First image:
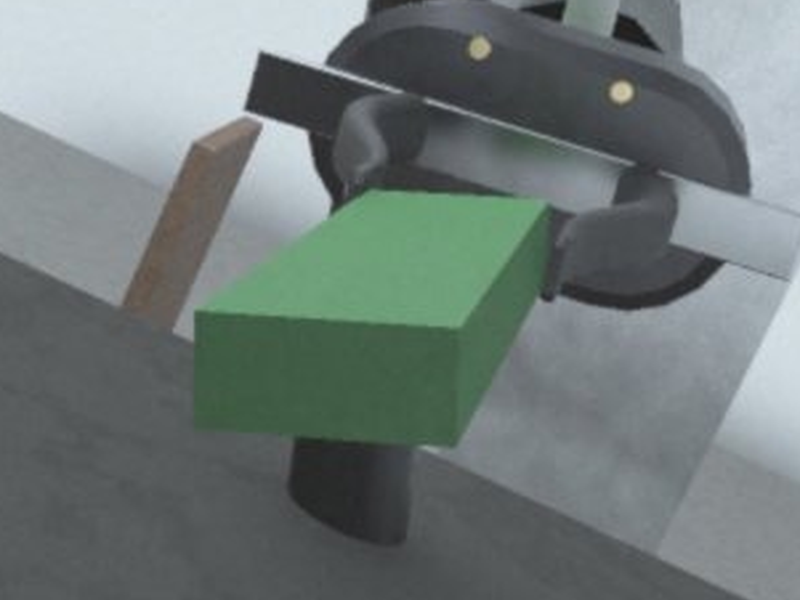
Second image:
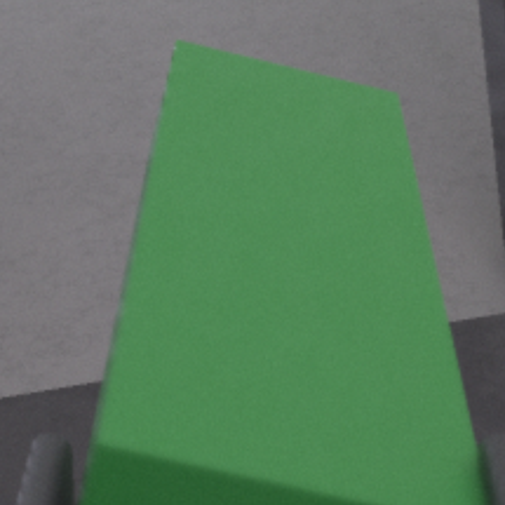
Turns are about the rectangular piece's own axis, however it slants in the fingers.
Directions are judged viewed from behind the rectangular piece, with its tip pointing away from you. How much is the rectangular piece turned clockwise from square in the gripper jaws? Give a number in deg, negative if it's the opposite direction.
14
